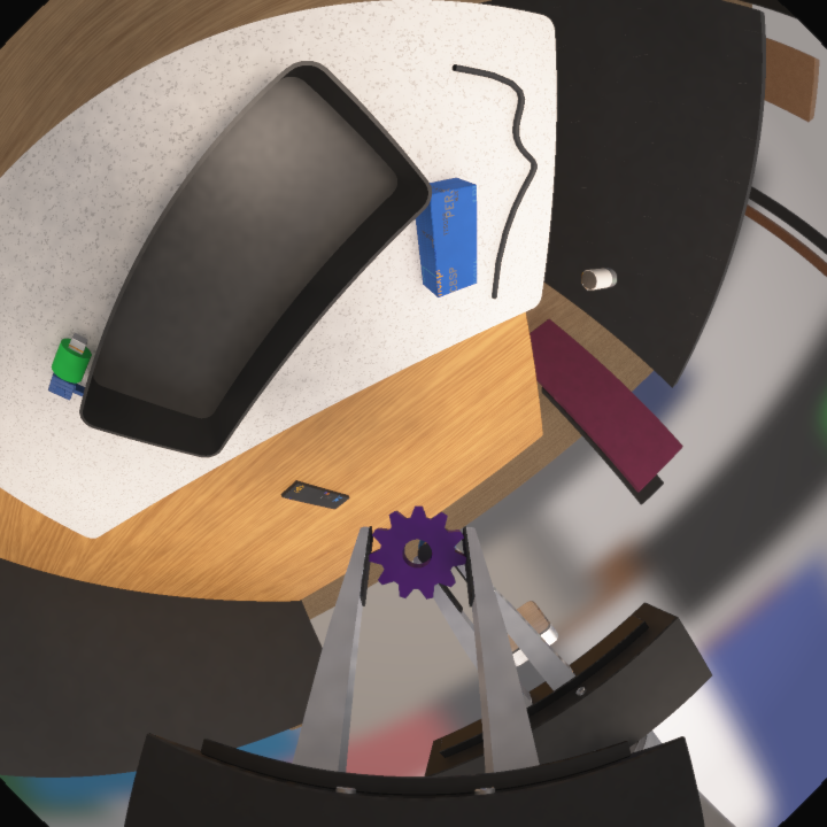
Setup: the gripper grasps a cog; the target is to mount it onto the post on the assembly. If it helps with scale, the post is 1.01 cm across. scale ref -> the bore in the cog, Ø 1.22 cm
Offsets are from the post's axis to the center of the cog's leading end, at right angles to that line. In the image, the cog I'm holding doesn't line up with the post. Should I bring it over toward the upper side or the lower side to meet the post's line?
lower

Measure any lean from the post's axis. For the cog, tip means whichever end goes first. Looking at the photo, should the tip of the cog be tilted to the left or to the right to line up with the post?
To the right.

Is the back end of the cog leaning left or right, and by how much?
Right, 5°

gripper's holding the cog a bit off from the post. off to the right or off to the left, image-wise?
to the left
